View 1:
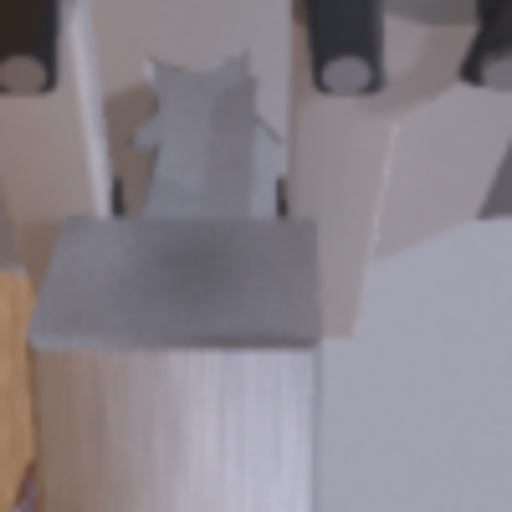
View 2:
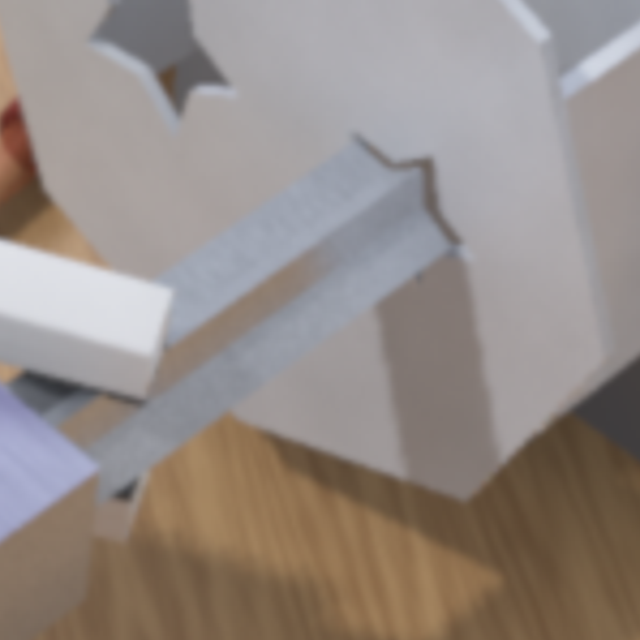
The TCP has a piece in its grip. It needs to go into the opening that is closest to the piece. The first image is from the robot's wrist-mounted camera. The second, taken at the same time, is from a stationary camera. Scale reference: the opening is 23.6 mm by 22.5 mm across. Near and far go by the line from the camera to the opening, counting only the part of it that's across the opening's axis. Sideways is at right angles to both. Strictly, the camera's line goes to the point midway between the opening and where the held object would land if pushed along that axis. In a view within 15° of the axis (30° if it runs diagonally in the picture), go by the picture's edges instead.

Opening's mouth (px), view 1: (201, 122)
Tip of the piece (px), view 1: (217, 128)
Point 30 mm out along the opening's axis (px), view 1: (192, 187)
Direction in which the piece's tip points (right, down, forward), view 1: [0.01, -0.45, 0.89]
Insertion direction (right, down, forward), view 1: [0.01, -0.44, 0.90]
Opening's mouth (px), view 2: (402, 209)
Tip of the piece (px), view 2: (394, 205)
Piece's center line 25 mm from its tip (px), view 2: (271, 292)
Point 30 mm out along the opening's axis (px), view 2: (254, 312)
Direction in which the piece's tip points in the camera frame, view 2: [0.72, -0.47, 0.51]
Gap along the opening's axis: 2 mm
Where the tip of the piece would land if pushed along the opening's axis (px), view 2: (406, 197)
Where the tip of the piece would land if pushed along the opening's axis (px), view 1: (218, 123)
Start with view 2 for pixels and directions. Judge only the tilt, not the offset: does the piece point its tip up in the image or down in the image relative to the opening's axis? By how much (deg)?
1° up
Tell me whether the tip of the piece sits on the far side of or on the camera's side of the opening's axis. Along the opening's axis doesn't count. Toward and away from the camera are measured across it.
Camera's side
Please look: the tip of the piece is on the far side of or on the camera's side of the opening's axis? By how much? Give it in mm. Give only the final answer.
2 mm to the camera's side
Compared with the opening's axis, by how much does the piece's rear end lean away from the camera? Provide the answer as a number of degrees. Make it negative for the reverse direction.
0
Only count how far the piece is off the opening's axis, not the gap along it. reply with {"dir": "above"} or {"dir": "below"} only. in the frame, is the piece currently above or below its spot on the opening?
{"dir": "above"}
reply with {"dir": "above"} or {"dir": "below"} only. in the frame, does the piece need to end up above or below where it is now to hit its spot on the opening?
{"dir": "below"}
